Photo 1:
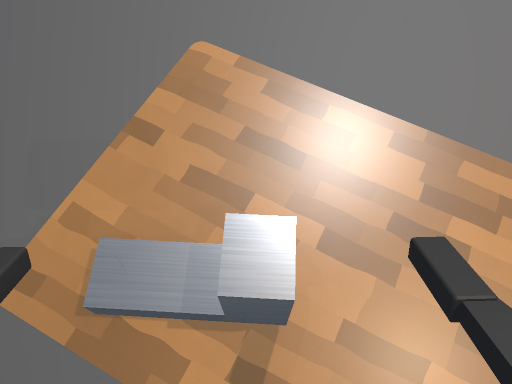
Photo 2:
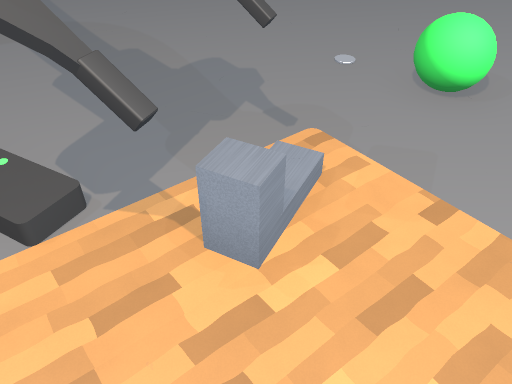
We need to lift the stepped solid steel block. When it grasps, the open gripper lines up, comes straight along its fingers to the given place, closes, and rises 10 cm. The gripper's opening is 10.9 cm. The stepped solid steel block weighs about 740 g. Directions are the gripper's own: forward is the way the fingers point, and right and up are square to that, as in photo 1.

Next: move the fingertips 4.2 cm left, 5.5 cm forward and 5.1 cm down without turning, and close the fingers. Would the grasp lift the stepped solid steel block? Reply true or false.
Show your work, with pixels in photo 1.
Open fingertips: (21, 291) and (261, 285)
Their height above the table: 2.5 cm
Way in: a finger hits the stepped solid steel block at (284, 307).
Answer: false

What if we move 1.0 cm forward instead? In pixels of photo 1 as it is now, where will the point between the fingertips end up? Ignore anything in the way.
(221, 236)

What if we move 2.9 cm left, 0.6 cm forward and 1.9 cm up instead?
(116, 186)

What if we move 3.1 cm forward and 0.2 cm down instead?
(225, 212)

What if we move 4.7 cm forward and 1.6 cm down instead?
(229, 226)

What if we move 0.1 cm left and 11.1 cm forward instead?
(230, 143)

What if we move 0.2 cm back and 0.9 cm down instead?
(221, 282)

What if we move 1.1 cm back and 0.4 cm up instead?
(216, 260)

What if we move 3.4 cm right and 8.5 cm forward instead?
(302, 157)
